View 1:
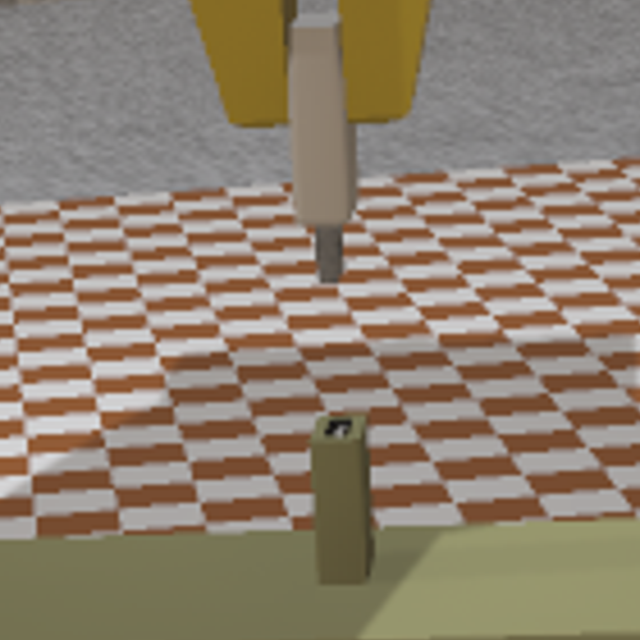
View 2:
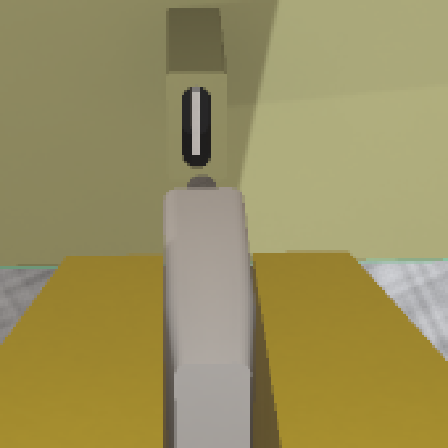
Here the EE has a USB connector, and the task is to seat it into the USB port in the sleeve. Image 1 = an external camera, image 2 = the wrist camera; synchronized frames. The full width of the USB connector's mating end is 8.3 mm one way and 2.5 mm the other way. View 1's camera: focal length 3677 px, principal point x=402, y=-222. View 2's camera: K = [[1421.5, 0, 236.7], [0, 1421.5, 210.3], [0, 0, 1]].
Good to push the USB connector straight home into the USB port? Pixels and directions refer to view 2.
Yes. It's lined up and straight, so guide it straight in.
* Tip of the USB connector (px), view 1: x=331, y=276
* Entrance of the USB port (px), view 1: x=338, y=427
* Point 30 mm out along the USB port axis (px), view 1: x=324, y=161
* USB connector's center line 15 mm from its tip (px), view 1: x=324, y=143
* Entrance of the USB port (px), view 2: x=196, y=127
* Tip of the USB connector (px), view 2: x=201, y=216
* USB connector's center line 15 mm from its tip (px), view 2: x=206, y=316
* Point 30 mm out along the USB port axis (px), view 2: x=205, y=301
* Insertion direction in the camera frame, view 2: [-0.05, -0.49, 0.87]
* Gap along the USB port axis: 17.1 mm
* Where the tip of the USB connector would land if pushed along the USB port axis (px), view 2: x=197, y=127
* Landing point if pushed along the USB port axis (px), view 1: x=339, y=427

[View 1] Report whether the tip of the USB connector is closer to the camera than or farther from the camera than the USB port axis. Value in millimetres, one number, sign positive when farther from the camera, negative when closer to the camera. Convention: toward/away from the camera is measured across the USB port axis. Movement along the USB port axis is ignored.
0.0
